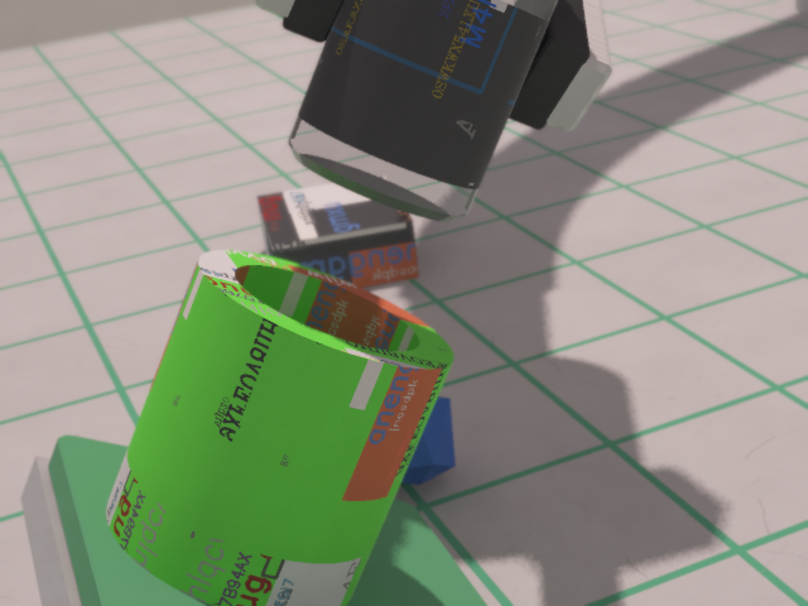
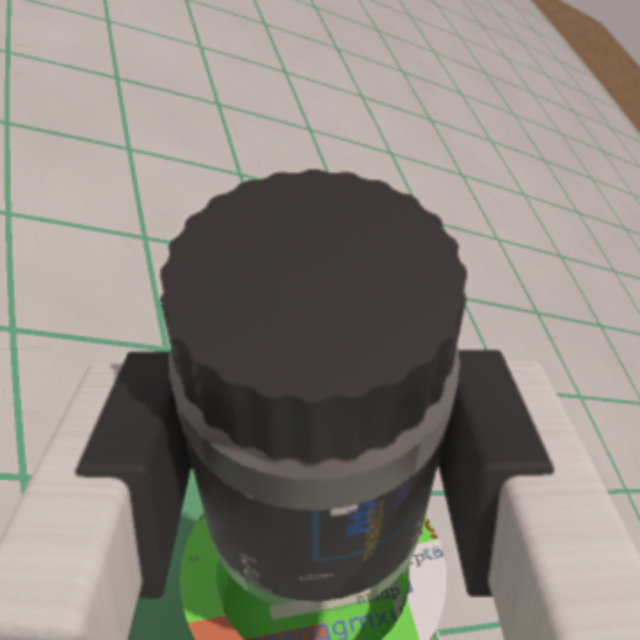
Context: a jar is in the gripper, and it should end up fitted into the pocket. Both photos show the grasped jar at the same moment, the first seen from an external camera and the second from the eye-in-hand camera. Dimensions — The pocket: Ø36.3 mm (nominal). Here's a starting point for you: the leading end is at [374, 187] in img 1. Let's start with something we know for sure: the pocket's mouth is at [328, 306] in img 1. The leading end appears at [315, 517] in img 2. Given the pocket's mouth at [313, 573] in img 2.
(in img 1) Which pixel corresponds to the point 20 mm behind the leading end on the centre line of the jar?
[416, 82]

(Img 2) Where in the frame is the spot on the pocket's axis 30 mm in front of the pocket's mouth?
[312, 502]

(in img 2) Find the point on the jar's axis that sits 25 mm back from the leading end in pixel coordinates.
[314, 438]

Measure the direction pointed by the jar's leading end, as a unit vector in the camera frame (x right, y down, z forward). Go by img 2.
[0.01, 0.63, 0.78]

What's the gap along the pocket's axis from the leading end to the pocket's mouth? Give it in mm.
23.7 mm

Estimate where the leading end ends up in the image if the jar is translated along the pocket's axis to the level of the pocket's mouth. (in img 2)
[315, 571]

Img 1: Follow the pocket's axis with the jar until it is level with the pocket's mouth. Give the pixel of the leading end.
[326, 306]

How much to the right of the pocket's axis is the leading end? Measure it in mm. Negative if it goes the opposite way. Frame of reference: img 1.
-0.3

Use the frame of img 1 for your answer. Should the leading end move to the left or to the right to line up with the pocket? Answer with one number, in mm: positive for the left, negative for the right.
-0.3

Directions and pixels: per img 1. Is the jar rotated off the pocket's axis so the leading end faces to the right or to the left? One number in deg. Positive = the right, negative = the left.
0

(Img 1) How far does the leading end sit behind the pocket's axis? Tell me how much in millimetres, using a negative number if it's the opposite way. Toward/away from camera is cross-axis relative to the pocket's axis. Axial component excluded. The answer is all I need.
-0.6
